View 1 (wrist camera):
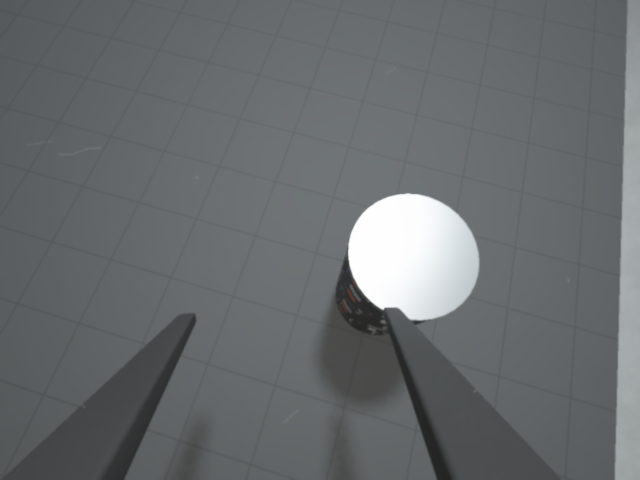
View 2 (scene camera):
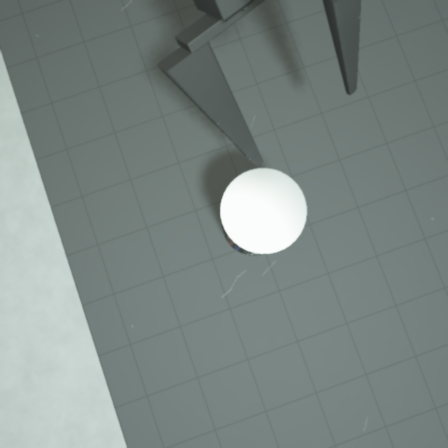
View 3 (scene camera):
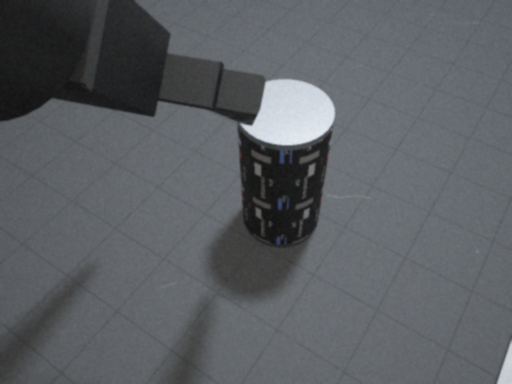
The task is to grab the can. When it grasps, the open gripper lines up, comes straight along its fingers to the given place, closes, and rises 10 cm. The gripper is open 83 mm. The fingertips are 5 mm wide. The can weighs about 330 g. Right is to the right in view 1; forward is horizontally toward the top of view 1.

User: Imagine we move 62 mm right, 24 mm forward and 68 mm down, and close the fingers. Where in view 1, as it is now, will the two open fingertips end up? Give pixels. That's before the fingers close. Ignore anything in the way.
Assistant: (329, 291) and (456, 287)

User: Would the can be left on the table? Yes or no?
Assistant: No

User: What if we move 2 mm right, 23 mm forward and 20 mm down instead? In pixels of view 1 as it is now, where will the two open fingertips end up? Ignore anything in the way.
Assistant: (216, 275) and (377, 270)

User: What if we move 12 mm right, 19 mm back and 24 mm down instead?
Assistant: (232, 362) and (401, 356)

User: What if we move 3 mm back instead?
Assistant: (194, 323) and (382, 317)

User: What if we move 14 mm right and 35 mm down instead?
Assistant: (242, 324) and (396, 319)

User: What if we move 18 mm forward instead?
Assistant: (200, 276) and (381, 270)

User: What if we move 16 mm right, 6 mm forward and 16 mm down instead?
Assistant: (240, 309) and (409, 303)

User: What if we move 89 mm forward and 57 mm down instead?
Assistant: (237, 190) and (360, 188)

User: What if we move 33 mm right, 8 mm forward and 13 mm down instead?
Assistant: (275, 302) and (445, 297)
